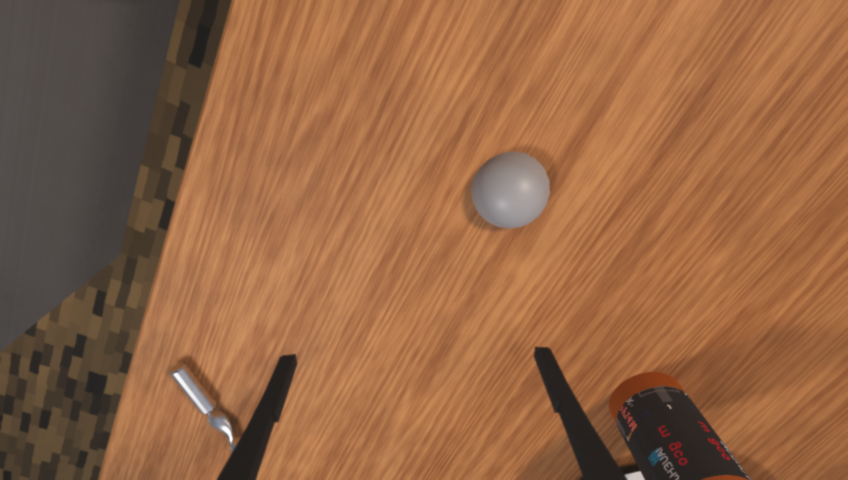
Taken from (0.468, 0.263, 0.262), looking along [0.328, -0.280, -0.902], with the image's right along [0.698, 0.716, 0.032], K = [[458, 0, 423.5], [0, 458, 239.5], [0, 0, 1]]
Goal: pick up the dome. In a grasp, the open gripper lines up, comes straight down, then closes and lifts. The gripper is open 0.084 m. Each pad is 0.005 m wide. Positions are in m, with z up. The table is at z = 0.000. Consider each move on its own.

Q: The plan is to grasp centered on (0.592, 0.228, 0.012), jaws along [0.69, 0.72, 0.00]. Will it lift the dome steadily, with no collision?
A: No.

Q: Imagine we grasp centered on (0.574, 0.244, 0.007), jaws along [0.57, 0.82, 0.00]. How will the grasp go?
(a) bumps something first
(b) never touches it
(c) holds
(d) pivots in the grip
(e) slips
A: c

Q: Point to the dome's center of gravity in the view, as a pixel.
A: (512, 194)
